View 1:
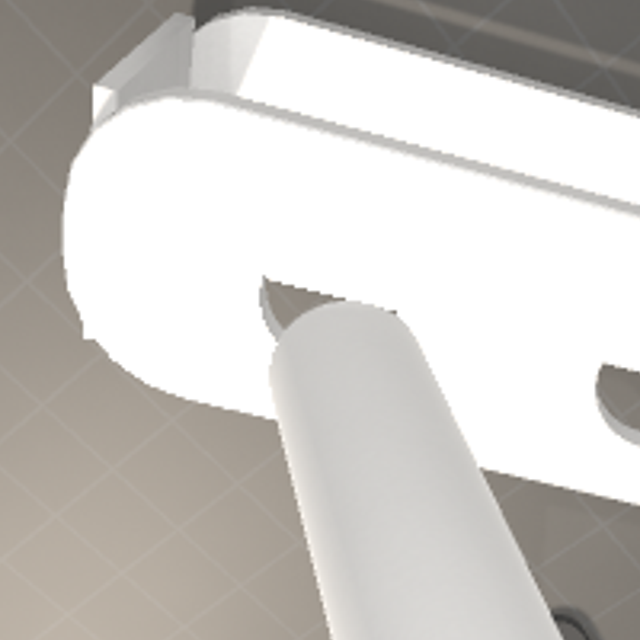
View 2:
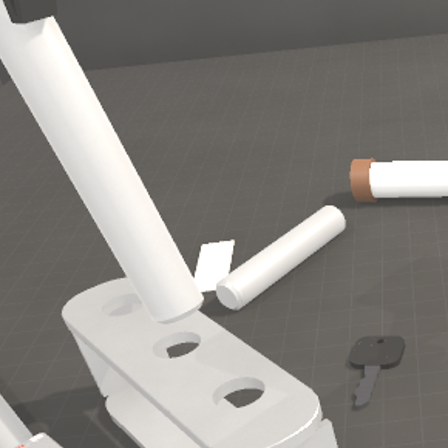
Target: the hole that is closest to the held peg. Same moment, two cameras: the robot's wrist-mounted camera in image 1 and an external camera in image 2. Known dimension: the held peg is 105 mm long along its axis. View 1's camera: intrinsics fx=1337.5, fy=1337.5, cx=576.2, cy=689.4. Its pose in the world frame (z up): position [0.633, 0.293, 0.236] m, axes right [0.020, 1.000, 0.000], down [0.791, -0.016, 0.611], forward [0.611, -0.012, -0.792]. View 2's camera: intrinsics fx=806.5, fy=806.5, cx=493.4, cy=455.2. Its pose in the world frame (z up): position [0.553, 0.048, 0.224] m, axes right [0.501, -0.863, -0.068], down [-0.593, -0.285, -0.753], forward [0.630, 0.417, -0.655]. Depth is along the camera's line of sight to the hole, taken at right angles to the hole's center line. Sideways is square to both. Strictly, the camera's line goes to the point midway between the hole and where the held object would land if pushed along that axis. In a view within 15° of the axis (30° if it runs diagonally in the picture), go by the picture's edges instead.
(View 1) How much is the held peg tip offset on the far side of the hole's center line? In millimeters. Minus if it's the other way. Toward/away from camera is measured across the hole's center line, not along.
-8.7
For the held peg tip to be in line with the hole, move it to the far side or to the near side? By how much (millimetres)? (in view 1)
far side, 8.7 mm
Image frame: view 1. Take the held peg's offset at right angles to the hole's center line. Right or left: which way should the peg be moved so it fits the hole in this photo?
left
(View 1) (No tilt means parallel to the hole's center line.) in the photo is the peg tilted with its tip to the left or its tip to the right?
left
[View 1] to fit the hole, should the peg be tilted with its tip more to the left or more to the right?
right
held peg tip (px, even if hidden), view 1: (346, 370)
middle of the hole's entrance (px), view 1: (328, 306)
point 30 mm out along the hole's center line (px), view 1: (291, 401)
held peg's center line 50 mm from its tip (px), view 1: (430, 601)
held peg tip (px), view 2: (181, 314)
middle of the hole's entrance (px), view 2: (238, 392)
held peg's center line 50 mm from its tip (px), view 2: (99, 166)
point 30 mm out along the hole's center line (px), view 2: (214, 321)
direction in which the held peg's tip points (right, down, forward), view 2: [0.30, 0.81, 0.51]
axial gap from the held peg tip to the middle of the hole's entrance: 34.2 mm
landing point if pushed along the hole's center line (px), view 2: (211, 395)
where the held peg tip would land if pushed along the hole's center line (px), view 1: (380, 264)
